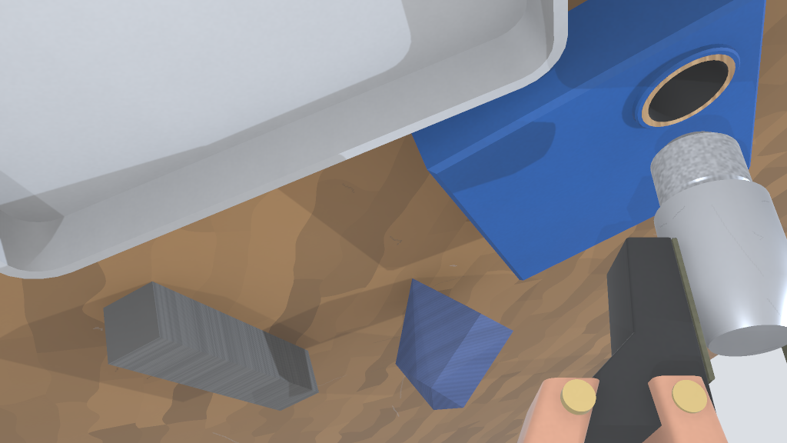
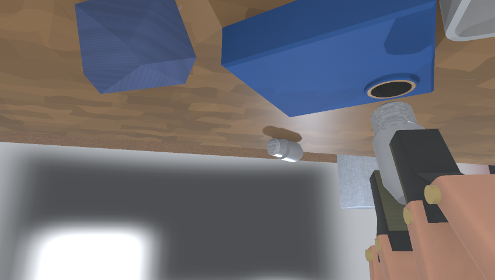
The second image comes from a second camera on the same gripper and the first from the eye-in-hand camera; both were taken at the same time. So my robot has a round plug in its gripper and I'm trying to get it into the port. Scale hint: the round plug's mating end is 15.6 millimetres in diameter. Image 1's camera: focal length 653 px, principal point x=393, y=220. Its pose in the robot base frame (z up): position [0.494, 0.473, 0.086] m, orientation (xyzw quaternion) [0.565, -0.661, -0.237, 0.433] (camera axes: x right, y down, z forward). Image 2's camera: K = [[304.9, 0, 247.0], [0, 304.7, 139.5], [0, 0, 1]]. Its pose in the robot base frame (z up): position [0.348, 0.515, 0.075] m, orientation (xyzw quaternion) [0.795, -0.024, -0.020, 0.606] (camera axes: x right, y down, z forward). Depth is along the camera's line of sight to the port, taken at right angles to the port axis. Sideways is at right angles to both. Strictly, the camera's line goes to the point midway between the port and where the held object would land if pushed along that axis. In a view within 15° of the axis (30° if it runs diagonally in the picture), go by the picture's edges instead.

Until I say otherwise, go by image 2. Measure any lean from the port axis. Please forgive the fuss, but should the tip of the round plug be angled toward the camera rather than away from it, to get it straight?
Yes
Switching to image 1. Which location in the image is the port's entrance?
x=687, y=92
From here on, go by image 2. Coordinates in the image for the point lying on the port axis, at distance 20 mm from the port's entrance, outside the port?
x=396, y=134
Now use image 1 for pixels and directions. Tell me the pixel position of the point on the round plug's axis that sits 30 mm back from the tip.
x=736, y=292
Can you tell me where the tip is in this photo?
x=691, y=150
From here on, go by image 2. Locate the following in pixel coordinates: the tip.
x=389, y=109
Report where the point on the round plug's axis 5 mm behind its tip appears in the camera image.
x=392, y=119
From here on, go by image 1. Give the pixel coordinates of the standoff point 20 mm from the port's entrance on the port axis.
x=747, y=171
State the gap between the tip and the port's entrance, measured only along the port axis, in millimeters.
10.8 mm
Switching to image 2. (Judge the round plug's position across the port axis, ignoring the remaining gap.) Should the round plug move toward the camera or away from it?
away
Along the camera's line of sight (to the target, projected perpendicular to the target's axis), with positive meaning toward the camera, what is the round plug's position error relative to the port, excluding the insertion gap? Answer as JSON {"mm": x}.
{"mm": 5.3}
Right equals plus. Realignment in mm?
1.5 mm
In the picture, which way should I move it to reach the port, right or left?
right
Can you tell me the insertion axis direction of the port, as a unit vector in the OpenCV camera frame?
[0.00, -0.96, 0.26]
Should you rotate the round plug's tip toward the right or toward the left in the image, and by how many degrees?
Toward the right, 8°
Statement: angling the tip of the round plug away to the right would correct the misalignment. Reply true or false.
true
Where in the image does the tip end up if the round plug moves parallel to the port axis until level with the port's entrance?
x=386, y=85
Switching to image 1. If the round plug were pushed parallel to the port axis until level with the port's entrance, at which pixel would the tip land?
x=661, y=109
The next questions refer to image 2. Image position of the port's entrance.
x=390, y=89
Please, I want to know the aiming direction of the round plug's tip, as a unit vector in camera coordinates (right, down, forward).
[0.01, -0.83, 0.55]
